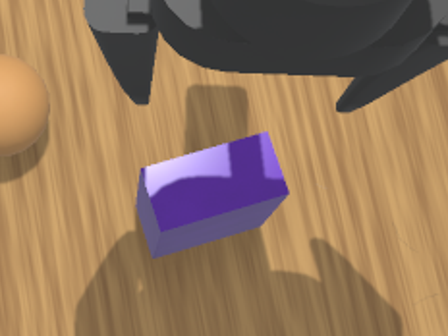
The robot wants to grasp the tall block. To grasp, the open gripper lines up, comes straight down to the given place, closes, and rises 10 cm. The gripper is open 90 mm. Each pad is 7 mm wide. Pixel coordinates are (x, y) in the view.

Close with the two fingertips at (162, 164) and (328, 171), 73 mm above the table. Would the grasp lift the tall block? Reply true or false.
false
